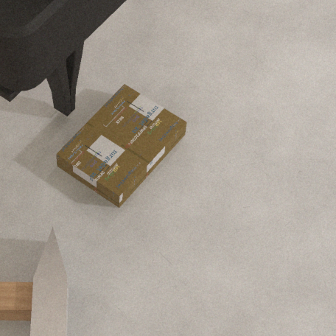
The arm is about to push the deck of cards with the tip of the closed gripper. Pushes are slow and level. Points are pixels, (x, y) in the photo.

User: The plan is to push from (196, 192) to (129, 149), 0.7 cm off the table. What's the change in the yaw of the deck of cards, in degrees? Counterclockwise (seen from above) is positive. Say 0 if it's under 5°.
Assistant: 0
